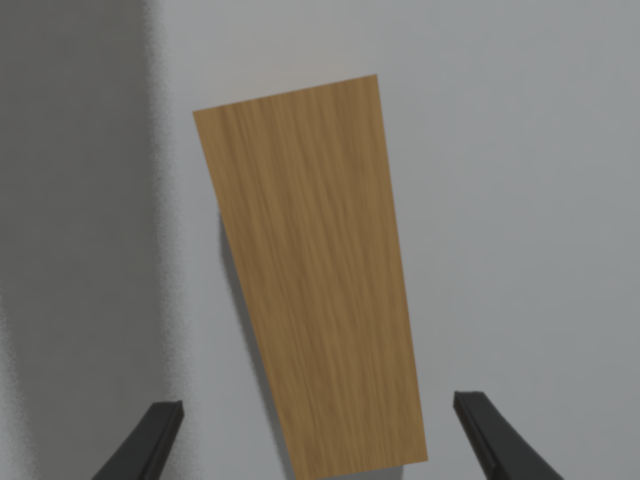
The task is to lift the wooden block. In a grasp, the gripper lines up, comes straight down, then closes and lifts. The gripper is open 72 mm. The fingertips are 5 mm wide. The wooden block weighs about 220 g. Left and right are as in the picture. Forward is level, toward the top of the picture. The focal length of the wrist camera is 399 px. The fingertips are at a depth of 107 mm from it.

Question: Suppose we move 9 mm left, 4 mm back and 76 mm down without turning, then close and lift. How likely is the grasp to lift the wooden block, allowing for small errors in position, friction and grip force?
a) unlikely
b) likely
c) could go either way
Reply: a

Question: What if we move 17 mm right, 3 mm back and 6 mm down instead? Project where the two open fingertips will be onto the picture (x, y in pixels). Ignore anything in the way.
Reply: [252, 399] and [504, 390]

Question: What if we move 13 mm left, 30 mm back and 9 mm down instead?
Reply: [162, 466] and [393, 457]

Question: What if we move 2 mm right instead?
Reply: [190, 407] and [459, 398]

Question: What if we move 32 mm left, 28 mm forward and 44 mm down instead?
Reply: [118, 250] and [326, 244]

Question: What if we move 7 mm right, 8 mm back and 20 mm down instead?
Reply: [226, 381] and [450, 374]

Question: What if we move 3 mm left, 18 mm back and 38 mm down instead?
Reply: [211, 373] and [405, 367]
